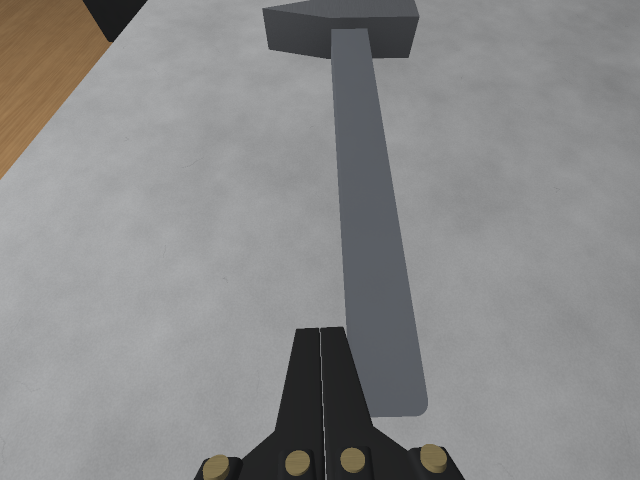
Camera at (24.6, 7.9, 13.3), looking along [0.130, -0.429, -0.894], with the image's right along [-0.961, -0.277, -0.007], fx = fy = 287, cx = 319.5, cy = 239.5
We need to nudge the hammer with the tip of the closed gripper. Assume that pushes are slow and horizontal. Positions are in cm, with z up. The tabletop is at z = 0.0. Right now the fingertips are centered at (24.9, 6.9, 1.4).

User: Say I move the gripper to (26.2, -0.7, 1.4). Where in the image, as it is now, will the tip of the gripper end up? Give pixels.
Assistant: (337, 189)

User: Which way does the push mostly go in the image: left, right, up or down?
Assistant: up

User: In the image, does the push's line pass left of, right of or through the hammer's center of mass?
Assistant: Through it

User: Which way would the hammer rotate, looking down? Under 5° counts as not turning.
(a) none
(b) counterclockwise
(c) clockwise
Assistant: a

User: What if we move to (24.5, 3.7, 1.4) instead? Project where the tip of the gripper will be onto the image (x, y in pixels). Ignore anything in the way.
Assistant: (349, 277)

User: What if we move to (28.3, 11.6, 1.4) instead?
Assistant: (182, 468)

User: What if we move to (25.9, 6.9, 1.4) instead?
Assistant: (296, 343)

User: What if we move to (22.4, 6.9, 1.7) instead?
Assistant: (387, 370)
